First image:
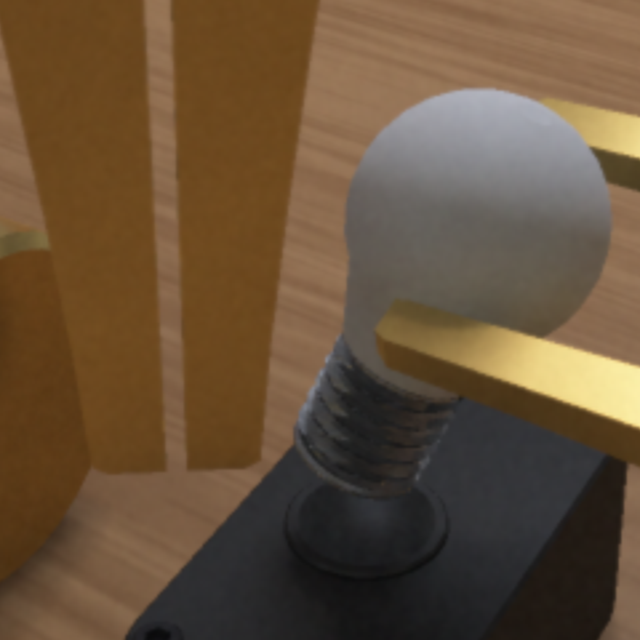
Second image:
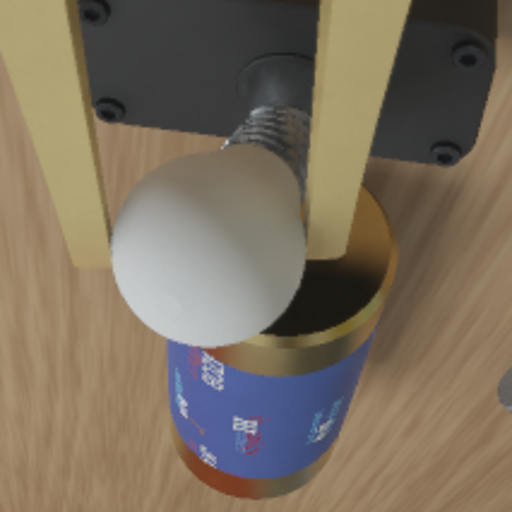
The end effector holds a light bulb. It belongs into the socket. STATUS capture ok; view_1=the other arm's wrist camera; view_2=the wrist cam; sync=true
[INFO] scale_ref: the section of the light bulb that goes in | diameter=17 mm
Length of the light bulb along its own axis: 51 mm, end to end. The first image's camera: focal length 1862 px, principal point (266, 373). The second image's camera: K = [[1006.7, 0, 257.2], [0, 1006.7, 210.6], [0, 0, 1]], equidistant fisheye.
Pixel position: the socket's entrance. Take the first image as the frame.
(366, 518)
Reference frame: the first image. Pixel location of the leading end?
(353, 456)
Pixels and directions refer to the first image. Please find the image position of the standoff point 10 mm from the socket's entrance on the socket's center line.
(365, 456)
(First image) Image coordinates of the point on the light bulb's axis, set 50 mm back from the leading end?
(533, 117)
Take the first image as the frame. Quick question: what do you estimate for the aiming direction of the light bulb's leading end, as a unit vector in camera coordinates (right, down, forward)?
[-0.36, 0.76, 0.55]
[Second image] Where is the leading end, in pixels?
(286, 142)
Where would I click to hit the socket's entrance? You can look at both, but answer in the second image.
(290, 95)
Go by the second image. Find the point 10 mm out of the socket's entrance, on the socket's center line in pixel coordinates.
(282, 136)
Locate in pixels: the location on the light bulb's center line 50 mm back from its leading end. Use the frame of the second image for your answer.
(169, 303)
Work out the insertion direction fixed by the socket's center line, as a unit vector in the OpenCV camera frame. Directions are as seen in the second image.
[0.16, -0.81, 0.57]
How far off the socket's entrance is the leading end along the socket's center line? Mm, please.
10.1 mm
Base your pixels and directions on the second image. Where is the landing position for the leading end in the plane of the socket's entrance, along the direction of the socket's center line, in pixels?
(293, 100)
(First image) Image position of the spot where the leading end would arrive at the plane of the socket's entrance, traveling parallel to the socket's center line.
(354, 518)
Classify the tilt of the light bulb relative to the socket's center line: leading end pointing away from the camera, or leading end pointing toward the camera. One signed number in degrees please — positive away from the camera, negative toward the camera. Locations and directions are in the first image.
-1.1
